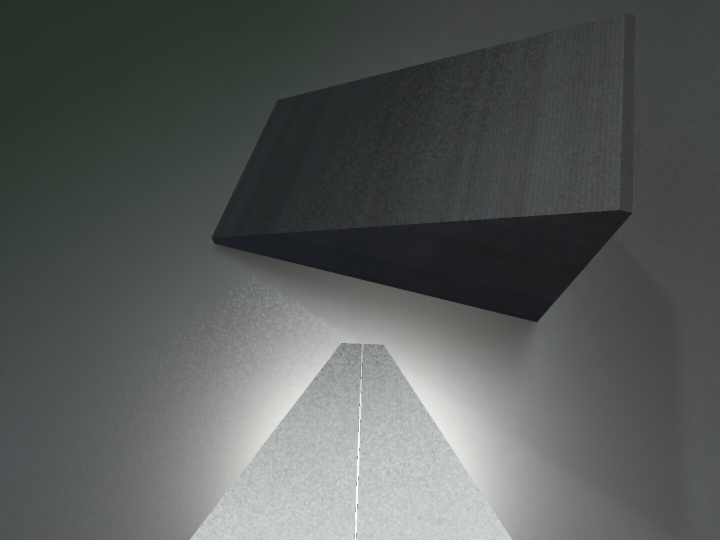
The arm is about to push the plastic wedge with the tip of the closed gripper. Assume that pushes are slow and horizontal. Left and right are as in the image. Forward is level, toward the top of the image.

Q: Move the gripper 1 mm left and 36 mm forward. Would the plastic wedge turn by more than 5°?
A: Yes

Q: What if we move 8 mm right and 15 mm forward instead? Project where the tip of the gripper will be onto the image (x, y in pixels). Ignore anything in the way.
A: [394, 292]

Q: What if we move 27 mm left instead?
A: [242, 351]

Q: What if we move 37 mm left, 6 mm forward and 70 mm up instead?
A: [12, 77]
